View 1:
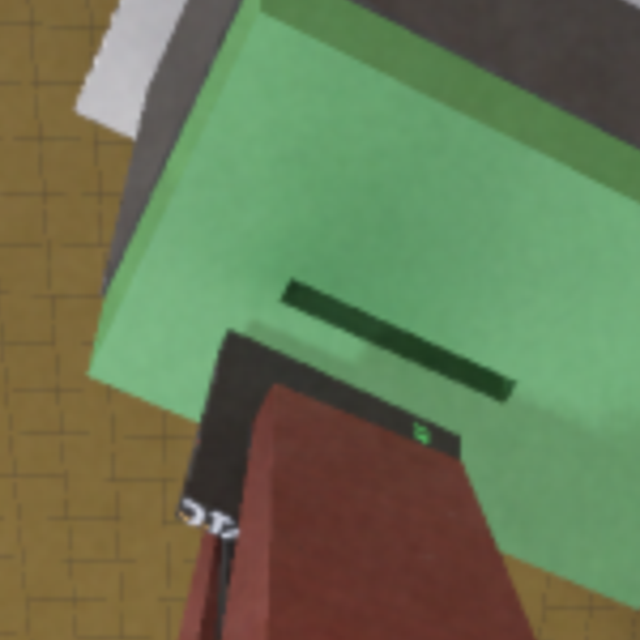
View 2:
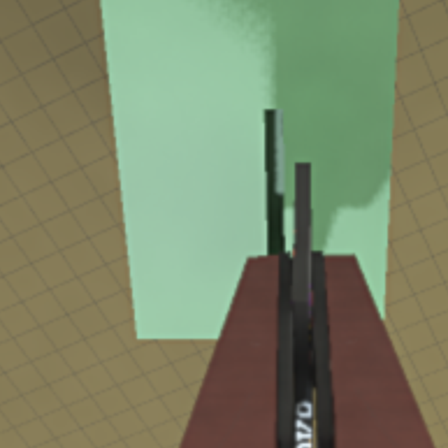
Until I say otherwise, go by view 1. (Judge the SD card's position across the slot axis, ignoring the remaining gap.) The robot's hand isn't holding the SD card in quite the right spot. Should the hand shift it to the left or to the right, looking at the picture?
It should shift it to the right.

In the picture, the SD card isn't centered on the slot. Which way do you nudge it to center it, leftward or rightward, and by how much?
Rightward, 5.9 mm

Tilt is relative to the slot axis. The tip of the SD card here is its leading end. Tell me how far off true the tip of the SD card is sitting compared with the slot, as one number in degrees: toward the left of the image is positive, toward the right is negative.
-3°

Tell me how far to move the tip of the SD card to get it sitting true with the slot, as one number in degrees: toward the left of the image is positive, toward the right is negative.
3°

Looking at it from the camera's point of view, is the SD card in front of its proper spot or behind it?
behind

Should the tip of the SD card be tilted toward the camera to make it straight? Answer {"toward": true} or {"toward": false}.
{"toward": true}

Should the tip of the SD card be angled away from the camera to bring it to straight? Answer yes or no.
no

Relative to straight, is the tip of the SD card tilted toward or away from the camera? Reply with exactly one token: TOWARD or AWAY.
AWAY
